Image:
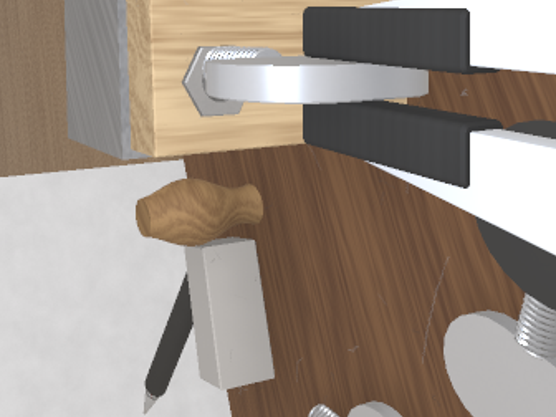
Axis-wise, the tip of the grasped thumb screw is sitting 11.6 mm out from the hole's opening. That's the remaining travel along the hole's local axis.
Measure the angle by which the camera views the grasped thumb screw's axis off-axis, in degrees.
32.9°
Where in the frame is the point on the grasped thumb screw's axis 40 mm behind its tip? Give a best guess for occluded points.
(350, 79)
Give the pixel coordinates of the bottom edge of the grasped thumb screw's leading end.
(219, 89)
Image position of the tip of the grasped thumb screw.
(220, 67)
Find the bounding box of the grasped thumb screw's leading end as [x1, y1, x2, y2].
[201, 46, 238, 88]
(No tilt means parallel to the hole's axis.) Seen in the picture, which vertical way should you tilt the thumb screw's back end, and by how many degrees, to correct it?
Up, 1.5°
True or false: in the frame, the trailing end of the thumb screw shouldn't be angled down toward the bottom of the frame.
True
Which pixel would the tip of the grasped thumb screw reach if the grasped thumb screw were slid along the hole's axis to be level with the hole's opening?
(195, 66)
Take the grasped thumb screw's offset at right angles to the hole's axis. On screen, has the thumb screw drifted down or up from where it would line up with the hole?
Up
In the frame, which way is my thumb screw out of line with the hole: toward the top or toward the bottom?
top
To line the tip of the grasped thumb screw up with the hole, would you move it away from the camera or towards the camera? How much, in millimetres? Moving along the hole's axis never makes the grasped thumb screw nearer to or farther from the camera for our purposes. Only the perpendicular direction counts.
Away, 7 mm
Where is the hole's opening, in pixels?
(220, 80)
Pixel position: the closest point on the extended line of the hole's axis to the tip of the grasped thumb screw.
(247, 82)
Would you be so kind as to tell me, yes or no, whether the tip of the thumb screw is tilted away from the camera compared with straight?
No
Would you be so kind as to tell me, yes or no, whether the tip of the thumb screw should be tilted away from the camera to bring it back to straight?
Yes
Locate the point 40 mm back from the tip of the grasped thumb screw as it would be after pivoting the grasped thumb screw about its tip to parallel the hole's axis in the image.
(345, 72)
